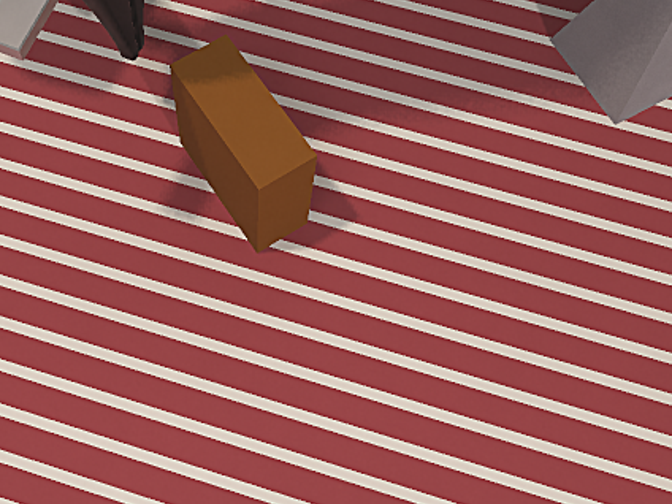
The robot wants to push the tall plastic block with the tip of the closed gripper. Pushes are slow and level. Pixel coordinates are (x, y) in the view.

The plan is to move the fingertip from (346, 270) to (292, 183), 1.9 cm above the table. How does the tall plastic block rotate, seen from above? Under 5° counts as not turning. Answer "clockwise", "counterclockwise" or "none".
counterclockwise
